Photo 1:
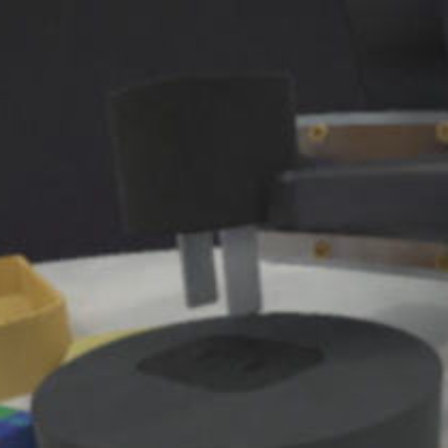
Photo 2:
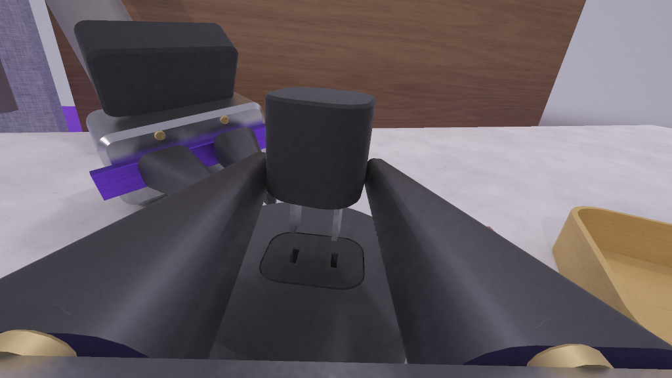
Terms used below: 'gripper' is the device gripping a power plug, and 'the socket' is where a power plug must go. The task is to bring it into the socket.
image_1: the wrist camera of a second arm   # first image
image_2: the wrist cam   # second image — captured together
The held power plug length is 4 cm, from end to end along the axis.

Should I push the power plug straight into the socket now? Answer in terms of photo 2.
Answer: Not yet. Turn the power plug 8 deg counterclockwise, as seen from its top. Then slide it straight in.
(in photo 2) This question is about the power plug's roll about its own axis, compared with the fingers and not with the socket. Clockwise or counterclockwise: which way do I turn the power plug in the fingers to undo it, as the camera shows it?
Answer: counterclockwise
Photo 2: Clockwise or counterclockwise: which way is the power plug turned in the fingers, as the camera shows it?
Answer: clockwise
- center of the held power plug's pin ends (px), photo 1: (223, 309)
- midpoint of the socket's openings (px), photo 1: (228, 359)
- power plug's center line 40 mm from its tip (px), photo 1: (199, 83)
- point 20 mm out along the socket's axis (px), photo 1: (216, 251)
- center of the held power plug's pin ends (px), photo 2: (315, 231)
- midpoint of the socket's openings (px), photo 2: (314, 257)
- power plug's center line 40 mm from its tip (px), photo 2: (324, 94)
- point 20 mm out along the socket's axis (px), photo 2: (318, 201)
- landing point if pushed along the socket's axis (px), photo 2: (313, 257)
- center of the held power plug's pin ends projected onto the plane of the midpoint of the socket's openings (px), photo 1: (229, 360)
